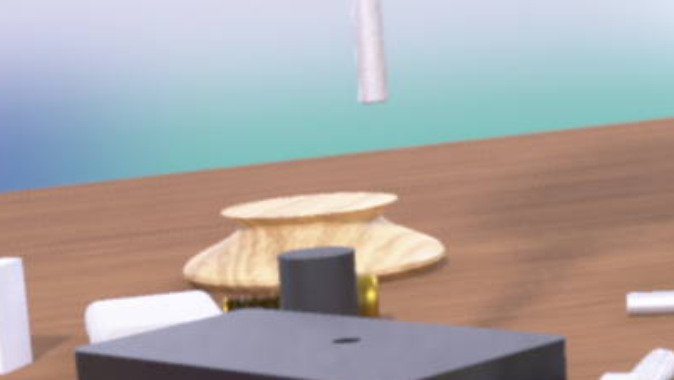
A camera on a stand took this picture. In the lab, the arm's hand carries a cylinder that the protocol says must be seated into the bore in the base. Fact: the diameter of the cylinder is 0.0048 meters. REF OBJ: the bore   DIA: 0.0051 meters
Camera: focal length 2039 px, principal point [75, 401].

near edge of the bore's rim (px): [346, 343]
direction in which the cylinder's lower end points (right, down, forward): [0.11, 0.97, 0.24]
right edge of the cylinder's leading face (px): [388, 100]
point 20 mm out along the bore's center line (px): [338, 228]
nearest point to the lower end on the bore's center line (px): [329, 102]
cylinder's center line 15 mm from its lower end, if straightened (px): [367, 10]

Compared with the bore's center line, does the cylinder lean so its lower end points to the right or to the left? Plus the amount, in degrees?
0°

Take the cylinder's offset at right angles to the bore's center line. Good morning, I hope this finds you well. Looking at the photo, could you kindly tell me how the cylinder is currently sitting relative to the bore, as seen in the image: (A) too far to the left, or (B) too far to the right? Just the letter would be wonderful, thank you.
B

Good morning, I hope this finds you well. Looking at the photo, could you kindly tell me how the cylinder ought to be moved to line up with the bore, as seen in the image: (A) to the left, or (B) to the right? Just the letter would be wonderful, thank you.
A
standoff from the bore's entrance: 0.0419 m
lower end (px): [373, 101]
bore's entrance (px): [346, 340]

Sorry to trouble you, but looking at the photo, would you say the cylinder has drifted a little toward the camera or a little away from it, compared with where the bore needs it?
toward

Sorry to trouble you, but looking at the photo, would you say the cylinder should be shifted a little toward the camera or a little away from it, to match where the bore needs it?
away
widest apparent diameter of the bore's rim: 29 px
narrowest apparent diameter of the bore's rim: 5 px
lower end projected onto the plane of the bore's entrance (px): [390, 347]
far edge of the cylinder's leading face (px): [373, 100]
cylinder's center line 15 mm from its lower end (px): [366, 10]

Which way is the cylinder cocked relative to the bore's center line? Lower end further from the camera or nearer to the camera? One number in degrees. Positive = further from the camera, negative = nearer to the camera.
2
